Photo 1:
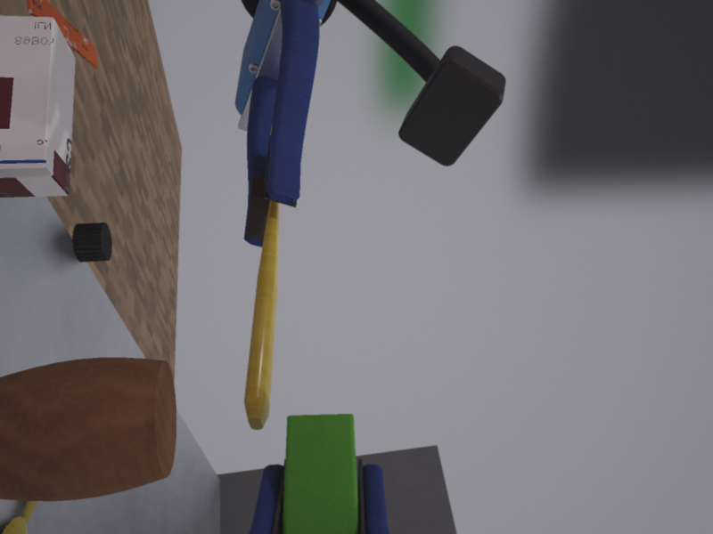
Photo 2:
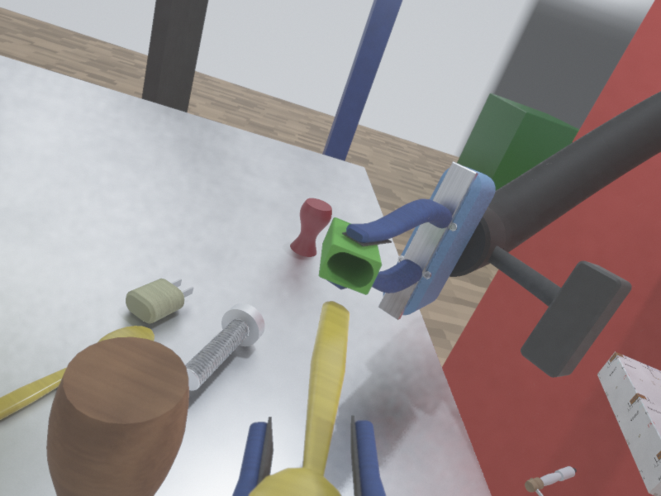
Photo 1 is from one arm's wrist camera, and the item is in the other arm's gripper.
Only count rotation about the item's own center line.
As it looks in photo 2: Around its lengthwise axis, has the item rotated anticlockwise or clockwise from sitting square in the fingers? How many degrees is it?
26.3 degrees clockwise
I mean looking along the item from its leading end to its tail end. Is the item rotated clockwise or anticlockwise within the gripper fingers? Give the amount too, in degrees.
26.3 degrees anticlockwise
